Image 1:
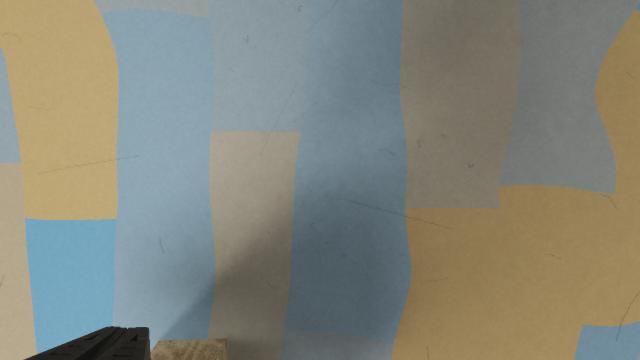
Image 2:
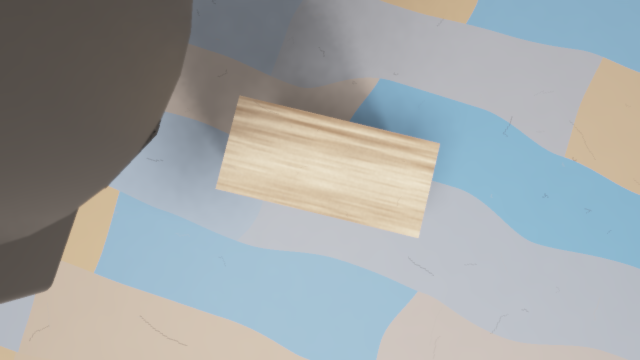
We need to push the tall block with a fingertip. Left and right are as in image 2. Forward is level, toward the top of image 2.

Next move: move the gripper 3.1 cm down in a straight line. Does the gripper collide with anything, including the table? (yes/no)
no
